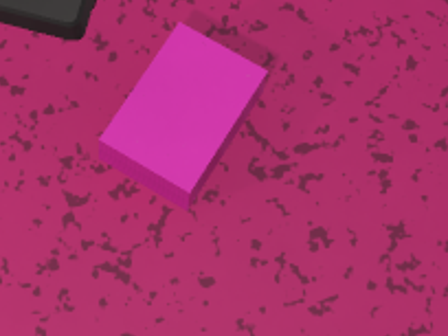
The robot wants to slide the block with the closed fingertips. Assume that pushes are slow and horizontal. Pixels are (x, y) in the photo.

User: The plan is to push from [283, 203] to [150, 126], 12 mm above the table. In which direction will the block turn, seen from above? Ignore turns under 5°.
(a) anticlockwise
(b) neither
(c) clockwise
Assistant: c
